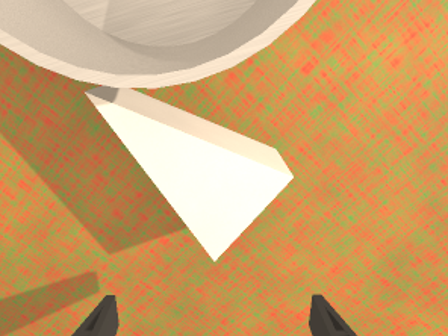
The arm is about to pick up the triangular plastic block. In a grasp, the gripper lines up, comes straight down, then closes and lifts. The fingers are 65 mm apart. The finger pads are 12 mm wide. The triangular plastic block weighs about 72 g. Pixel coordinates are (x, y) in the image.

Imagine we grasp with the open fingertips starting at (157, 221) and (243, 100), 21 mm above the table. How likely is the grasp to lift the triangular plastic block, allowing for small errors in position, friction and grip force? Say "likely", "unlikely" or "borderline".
likely
